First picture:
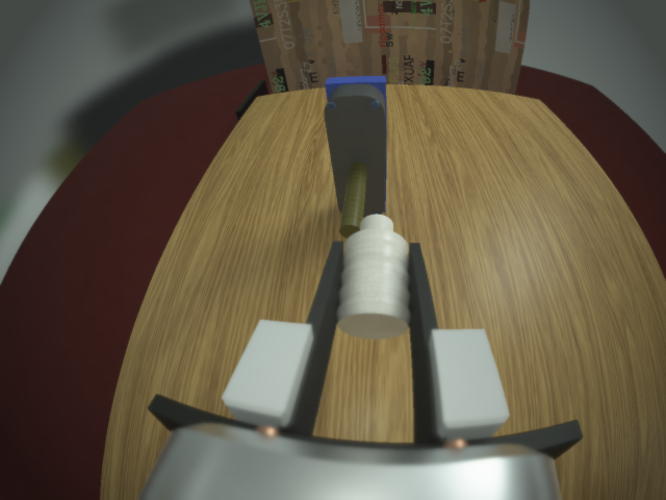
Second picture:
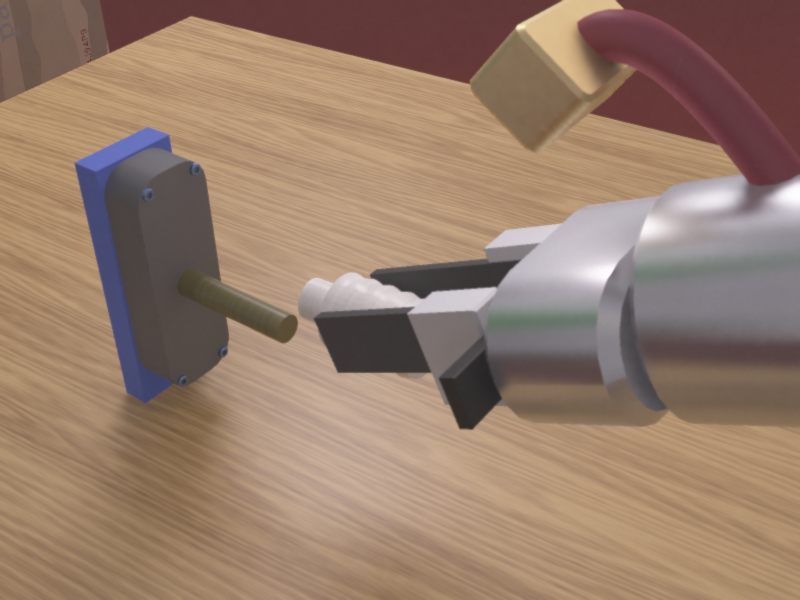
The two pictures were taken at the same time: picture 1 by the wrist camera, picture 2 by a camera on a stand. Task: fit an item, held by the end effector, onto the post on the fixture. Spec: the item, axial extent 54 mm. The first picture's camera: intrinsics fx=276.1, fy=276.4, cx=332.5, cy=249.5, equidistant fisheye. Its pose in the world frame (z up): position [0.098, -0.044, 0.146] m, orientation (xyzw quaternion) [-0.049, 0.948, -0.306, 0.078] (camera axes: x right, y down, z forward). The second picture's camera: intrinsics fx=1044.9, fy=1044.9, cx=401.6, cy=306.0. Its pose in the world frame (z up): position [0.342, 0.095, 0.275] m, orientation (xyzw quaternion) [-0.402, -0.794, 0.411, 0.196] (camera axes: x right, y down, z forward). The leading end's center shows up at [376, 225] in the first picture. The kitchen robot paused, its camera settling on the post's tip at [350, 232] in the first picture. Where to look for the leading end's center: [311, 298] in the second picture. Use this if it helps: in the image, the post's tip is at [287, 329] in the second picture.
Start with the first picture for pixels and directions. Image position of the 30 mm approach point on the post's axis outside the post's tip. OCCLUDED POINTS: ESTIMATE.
[343, 281]

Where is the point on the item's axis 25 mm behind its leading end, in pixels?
[375, 266]

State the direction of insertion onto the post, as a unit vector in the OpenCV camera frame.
[0.14, -0.81, 0.57]

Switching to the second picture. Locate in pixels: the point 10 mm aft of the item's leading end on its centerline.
[331, 306]

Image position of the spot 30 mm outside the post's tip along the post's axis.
[348, 357]

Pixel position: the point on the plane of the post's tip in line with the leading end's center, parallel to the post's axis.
[310, 297]

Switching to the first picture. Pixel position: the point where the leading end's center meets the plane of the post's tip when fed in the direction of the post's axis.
[376, 224]

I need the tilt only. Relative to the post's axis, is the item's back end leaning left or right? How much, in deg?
1 degree right

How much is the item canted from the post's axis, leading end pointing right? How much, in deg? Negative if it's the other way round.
-1

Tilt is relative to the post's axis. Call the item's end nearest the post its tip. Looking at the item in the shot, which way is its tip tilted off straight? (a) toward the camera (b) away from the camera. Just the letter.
b

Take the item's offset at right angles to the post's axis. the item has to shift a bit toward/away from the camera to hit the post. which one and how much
away, 8 mm

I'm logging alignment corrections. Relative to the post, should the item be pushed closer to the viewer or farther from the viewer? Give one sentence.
It should be pushed farther from the viewer.

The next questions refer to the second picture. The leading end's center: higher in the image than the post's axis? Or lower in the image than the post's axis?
Higher

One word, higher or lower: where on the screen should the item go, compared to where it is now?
lower
